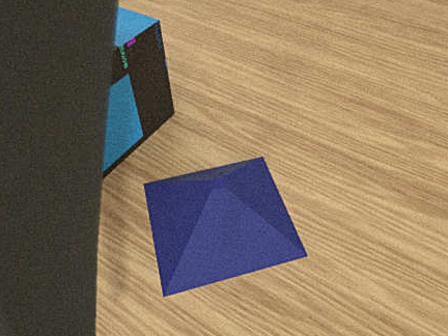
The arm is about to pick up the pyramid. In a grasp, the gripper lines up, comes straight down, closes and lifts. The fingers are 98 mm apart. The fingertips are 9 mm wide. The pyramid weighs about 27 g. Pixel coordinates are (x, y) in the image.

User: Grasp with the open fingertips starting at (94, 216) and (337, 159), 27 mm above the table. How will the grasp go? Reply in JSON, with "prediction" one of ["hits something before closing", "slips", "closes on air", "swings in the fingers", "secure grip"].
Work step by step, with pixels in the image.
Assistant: Way in: clear.
Between the pads: nothing. They close 4 mm short of it.
Answer: {"prediction": "closes on air"}
